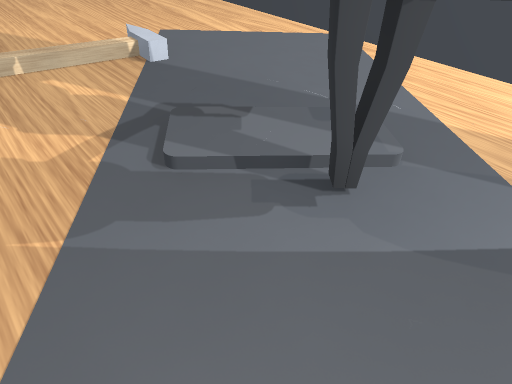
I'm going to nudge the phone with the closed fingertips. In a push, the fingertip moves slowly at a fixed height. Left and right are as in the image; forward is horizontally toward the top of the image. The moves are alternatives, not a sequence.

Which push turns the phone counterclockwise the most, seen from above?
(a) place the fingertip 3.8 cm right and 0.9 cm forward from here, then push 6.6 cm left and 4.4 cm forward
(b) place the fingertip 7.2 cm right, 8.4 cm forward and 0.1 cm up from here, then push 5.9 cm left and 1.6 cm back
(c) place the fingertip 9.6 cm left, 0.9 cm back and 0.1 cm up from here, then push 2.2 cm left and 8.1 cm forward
(a)

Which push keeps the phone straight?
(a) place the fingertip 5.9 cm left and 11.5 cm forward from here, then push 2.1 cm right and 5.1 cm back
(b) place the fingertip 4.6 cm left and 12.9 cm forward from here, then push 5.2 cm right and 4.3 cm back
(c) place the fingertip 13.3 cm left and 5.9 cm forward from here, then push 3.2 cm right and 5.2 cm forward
(a)

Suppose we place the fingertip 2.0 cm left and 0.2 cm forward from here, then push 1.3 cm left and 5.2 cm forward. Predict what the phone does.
It slides along with almost no turn.

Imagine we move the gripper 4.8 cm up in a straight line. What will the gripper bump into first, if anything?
Nothing

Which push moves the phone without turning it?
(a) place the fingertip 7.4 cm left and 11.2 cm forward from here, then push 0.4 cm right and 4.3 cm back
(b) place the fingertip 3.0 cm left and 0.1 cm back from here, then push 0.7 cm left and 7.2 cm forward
(b)

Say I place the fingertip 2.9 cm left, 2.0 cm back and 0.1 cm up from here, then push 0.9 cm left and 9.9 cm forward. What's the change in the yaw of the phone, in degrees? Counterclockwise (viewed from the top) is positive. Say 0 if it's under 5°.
0

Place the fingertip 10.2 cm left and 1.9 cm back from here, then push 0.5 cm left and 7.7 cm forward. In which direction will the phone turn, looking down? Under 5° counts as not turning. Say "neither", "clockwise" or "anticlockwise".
clockwise

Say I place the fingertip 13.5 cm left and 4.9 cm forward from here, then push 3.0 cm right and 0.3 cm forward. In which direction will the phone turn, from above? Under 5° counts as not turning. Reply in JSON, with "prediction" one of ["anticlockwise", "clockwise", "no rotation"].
{"prediction": "no rotation"}
